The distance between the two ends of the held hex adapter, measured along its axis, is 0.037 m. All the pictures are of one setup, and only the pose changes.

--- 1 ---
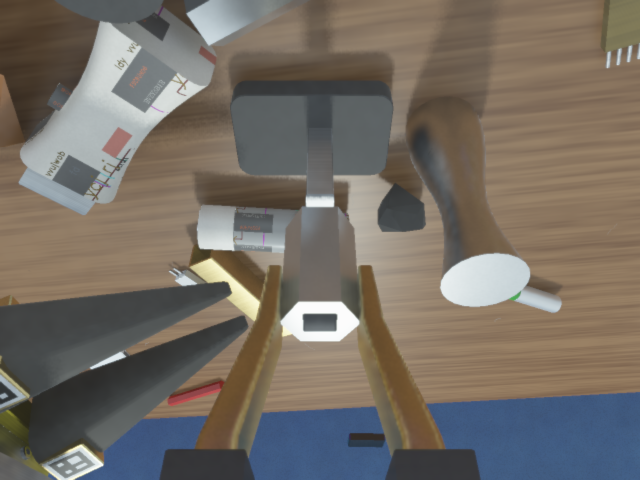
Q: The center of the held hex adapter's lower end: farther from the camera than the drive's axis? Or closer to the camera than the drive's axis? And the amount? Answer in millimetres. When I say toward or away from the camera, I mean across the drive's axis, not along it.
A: 0.0 mm
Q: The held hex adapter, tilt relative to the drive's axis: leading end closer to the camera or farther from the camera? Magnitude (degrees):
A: 0 deg
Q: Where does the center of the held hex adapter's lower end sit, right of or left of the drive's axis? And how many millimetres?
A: 0.0 mm
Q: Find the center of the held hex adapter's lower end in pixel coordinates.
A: [320, 227]
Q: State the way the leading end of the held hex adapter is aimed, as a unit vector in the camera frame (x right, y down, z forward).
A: [0.00, -0.74, 0.67]

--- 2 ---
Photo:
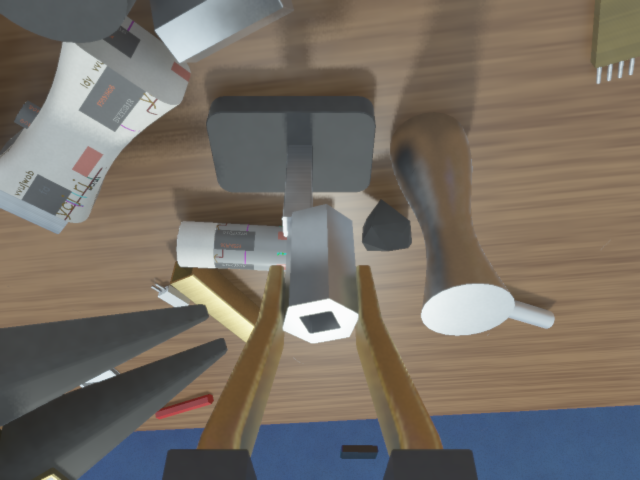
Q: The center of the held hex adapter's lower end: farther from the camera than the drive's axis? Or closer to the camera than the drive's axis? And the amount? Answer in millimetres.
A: 0.4 mm closer
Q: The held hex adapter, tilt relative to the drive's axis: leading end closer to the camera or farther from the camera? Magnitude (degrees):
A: 0 deg
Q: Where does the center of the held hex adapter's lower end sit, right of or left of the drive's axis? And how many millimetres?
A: 7.2 mm right
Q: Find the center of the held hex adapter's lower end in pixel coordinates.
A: [319, 227]
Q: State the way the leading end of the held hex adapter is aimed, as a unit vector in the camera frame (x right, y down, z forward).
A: [-0.01, -0.74, 0.68]
